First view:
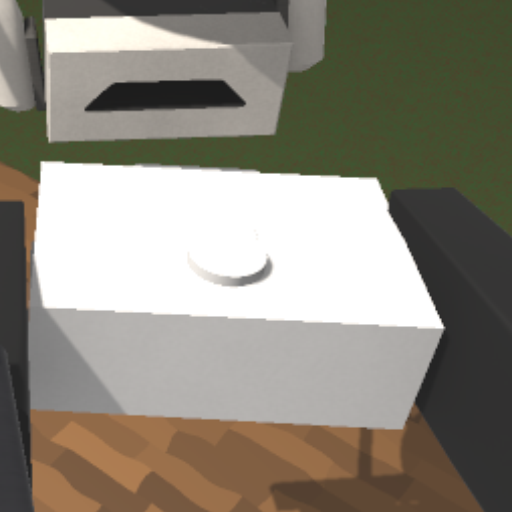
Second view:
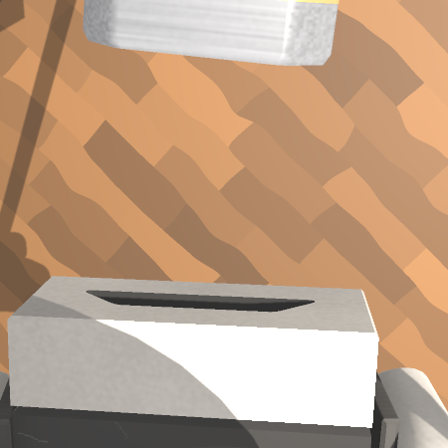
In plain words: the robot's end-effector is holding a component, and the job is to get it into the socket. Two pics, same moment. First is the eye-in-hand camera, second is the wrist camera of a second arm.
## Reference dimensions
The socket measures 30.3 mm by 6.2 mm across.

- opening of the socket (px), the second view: (196, 301)
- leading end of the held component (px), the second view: (200, 54)
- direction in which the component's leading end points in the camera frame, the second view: [-0.08, 0.94, 0.34]

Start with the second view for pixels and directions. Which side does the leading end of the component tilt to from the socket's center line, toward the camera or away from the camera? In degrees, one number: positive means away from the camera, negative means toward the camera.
6

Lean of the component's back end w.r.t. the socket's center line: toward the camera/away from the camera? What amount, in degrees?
6° toward
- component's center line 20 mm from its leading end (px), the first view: (206, 258)
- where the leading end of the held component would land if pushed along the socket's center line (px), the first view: (167, 75)
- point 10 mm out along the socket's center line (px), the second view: (198, 225)

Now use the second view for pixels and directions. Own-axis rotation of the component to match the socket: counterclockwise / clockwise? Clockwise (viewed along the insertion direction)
counterclockwise
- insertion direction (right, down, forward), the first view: [-0.04, -0.69, 0.72]
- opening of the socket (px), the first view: (166, 95)
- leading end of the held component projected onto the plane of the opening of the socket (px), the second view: (195, 310)
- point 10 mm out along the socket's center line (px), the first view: (174, 126)
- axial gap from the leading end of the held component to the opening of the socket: 30.9 mm

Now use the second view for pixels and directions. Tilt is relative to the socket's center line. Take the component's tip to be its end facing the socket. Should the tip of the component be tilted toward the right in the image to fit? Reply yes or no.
yes
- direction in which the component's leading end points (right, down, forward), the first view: [0.04, -0.62, 0.78]
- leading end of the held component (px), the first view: (194, 180)
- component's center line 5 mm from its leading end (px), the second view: (204, 9)

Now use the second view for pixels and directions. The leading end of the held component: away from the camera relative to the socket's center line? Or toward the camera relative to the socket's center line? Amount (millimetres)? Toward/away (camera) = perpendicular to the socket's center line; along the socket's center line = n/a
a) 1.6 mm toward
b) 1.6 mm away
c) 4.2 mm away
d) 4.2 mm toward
d

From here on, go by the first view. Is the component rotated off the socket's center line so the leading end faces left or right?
right

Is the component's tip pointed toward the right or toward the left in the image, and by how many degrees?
Toward the right, 3°

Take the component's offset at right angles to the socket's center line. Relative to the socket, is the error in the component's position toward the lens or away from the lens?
Toward the lens
